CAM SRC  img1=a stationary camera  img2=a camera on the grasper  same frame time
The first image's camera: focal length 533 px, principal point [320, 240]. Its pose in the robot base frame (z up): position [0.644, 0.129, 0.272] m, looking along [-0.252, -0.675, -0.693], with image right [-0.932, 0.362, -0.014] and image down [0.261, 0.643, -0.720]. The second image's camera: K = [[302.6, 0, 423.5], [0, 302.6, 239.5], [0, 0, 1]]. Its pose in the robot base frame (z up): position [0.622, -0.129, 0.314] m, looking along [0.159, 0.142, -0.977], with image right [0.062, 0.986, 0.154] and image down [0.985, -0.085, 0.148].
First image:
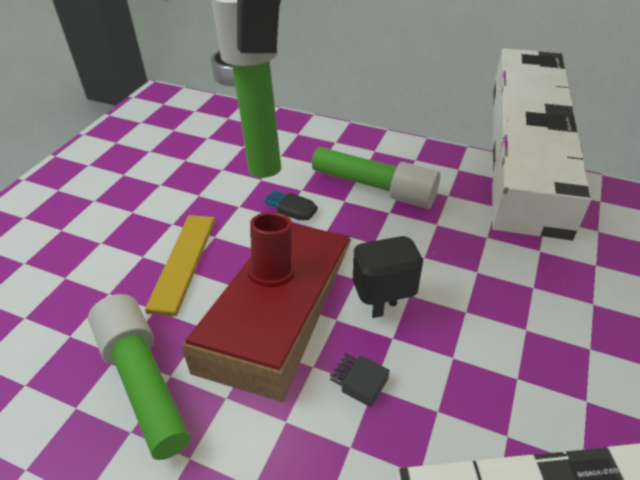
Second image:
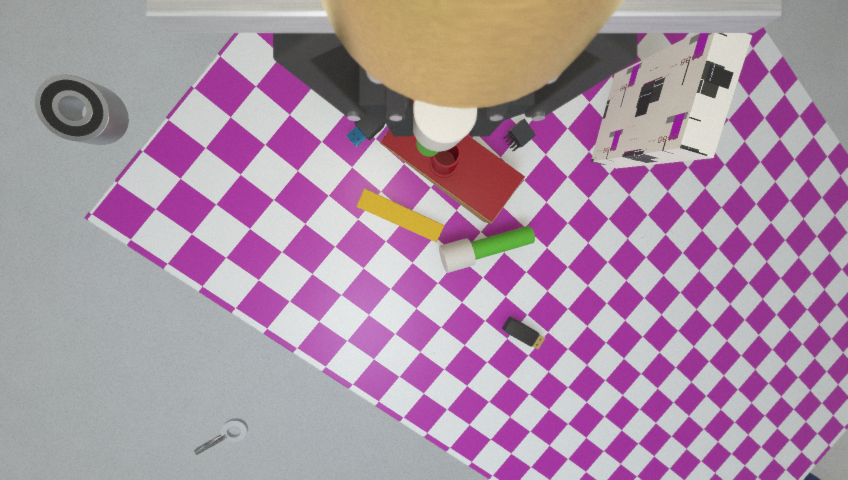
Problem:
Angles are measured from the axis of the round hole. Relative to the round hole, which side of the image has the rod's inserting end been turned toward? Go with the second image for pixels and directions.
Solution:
Left

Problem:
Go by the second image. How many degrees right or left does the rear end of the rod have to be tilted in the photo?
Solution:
4° left.

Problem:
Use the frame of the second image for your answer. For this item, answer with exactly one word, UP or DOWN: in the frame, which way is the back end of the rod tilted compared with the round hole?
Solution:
DOWN

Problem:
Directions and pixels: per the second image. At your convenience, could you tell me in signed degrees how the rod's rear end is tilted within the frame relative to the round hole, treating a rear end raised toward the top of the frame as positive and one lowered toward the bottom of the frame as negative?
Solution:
-7°
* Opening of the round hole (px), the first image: [270, 222]
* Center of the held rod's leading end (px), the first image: [265, 169]
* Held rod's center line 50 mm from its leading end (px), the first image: [252, 75]
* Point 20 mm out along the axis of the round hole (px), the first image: [270, 188]
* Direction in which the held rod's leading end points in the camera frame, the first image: [0.05, 0.78, 0.63]
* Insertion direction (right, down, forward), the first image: [-0.05, 0.84, 0.54]
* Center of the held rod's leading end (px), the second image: [429, 143]
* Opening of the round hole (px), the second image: [446, 152]
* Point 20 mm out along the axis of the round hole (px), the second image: [448, 145]
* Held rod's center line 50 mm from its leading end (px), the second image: [436, 127]
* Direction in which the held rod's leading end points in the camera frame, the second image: [-0.06, -0.16, 0.99]
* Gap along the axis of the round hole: 24 mm
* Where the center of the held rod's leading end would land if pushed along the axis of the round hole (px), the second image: [428, 152]
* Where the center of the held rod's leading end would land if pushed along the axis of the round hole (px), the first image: [265, 209]
